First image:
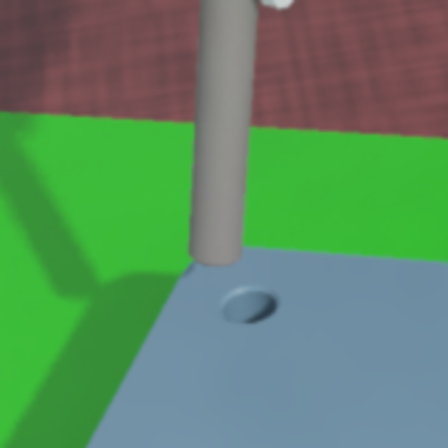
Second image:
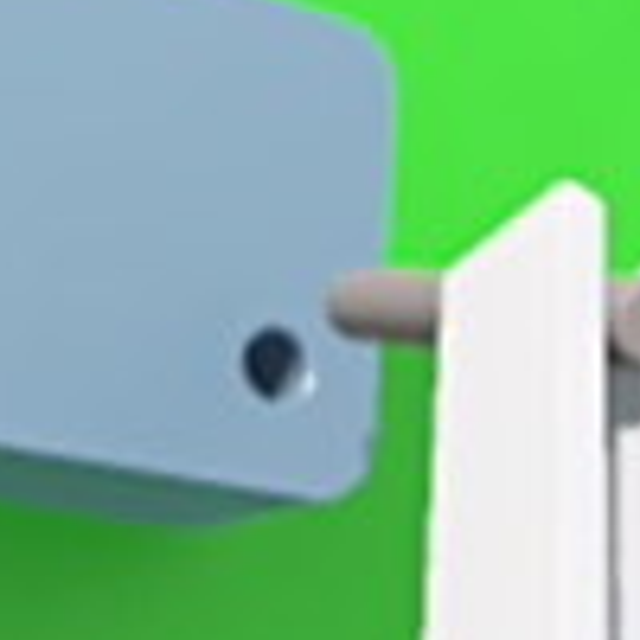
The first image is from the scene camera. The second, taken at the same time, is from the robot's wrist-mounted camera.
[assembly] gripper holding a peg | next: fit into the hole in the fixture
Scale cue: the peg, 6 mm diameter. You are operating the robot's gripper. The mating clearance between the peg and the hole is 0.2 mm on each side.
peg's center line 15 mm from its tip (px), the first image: (221, 130)
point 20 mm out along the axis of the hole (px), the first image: (222, 160)
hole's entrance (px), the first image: (249, 304)
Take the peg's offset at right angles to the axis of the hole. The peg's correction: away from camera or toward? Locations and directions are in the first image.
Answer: Away from the camera.
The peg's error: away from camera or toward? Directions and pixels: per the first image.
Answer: Toward the camera.
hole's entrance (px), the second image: (278, 365)
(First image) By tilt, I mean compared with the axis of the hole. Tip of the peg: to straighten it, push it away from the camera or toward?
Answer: Away
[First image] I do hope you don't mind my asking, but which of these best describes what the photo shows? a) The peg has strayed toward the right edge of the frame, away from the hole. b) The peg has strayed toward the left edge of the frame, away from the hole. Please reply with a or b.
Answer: b
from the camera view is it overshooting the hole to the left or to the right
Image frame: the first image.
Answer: to the left
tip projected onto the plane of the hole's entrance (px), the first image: (227, 323)
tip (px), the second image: (356, 305)
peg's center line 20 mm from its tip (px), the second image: (463, 311)
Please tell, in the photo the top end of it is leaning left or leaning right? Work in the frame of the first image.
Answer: right
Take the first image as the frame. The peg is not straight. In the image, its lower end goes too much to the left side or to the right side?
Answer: left
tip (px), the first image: (214, 256)
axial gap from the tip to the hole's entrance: 9.5 mm
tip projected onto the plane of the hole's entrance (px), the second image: (295, 326)
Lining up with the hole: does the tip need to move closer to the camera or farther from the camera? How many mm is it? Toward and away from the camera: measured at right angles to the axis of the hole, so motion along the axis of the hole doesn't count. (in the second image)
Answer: 3.0 mm closer
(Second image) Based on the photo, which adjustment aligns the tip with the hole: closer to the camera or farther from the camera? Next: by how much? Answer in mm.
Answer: 3.0 mm closer
